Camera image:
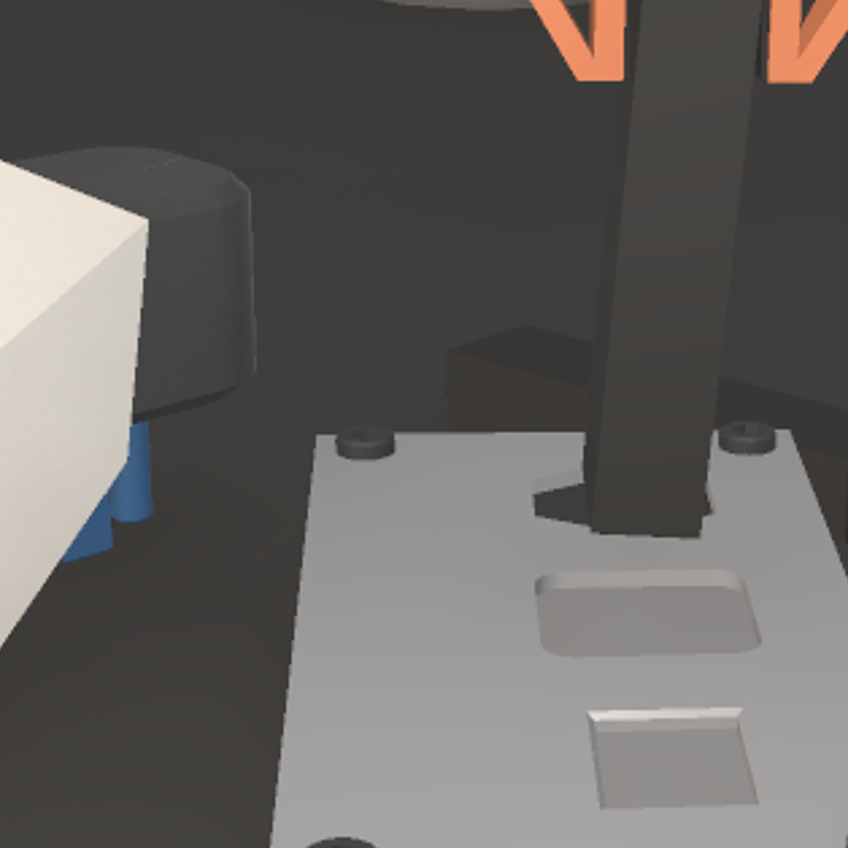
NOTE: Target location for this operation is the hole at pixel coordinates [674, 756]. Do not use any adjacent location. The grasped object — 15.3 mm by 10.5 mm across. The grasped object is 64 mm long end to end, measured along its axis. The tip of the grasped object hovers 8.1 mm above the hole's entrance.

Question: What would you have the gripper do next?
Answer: Tilt the grasped object's back end 4.6° left and 4.1° farther from the camera, pivoting on its bottom. Shift the grasped object 3.6 mm right and 39.2 mm closer to the camera. Then push it straight in.
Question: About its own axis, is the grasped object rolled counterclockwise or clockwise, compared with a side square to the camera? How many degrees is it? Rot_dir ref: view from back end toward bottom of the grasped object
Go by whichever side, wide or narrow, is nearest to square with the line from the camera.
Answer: Counterclockwise, 6.6°
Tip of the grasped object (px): [639, 502]
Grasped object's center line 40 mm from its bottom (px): [680, 108]
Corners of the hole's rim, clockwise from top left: [594, 714], [737, 710], [760, 800], [606, 805]
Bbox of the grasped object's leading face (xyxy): [581, 467, 700, 539]
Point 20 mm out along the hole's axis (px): [679, 536]
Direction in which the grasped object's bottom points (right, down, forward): [-0.12, 0.92, 0.38]
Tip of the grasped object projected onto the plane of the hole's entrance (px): [638, 579]
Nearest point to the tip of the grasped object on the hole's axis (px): [676, 668]
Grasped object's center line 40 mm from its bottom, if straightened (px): [646, 99]
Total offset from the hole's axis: 39.4 mm
